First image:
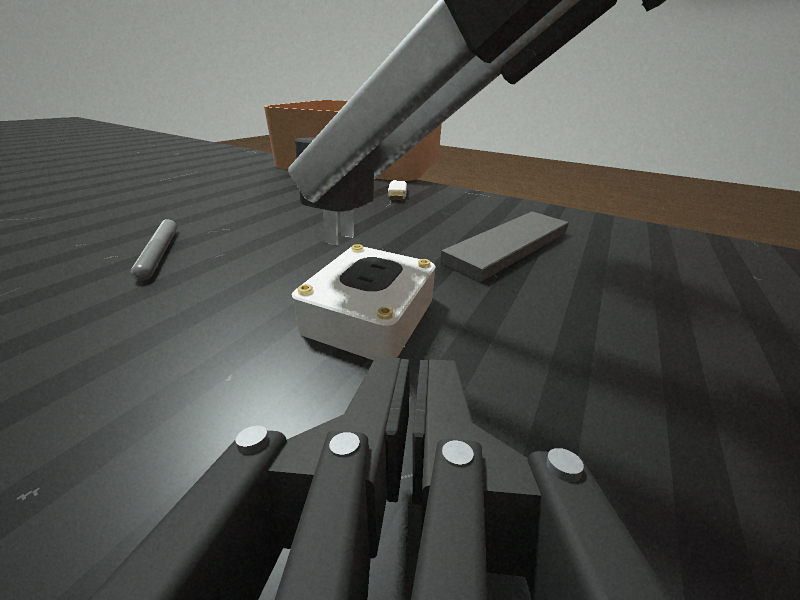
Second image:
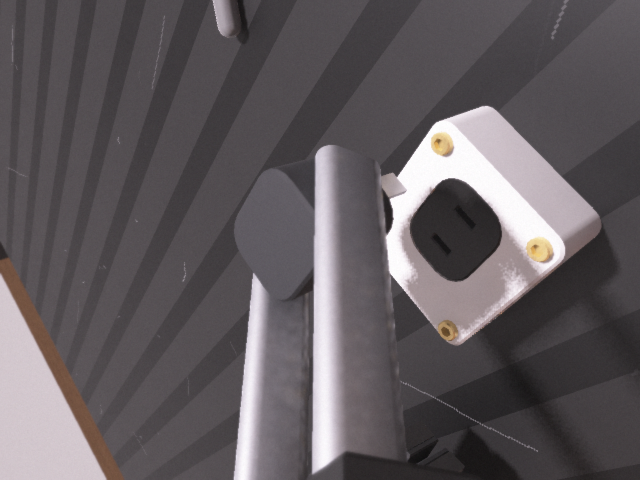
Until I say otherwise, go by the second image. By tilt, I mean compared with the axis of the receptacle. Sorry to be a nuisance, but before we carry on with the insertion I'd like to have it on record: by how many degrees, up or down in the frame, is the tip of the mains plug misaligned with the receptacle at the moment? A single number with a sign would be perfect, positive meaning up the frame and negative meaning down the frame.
-2°
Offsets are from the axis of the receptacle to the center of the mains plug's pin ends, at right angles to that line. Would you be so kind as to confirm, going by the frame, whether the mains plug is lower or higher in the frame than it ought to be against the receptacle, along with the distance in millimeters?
Higher, 16.2 mm
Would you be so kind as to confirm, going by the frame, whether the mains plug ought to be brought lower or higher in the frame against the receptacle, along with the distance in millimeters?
Lower, 16.2 mm
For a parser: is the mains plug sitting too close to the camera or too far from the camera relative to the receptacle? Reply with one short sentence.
It is too far from the camera.
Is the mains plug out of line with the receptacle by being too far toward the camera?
No
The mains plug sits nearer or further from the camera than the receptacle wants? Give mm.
Further, 4.6 mm.
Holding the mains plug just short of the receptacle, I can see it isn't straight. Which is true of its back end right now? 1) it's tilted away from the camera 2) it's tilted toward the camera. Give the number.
2
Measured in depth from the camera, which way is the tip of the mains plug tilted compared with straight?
Away from the camera
